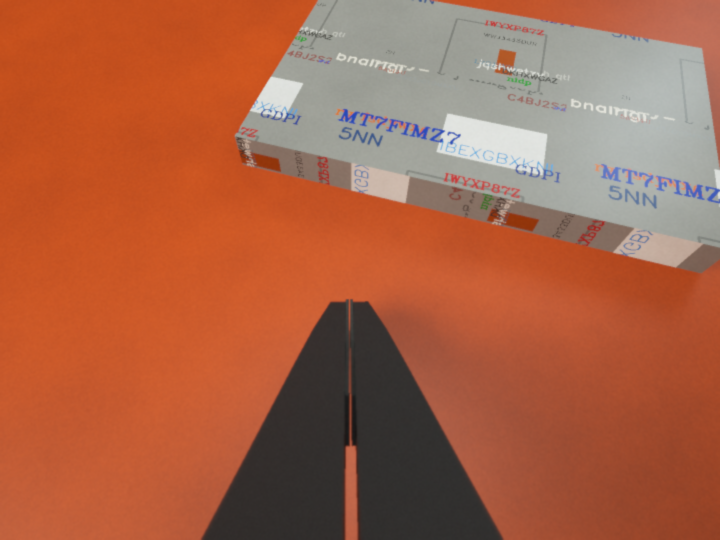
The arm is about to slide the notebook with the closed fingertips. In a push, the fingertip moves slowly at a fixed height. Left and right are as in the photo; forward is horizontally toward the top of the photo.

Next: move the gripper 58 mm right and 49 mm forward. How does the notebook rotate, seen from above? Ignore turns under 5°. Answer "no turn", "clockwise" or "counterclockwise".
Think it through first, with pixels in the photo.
The push goes from (349, 319) to (547, 169).
In the photo, it goes mostly right.
The center of mass is at (483, 103).
The push's line passes below the center of mass.
Pushing right, below the center of mass, turns it counterclockwise.
Answer: counterclockwise

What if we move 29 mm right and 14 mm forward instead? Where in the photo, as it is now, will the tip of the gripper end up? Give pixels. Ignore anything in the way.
(463, 271)
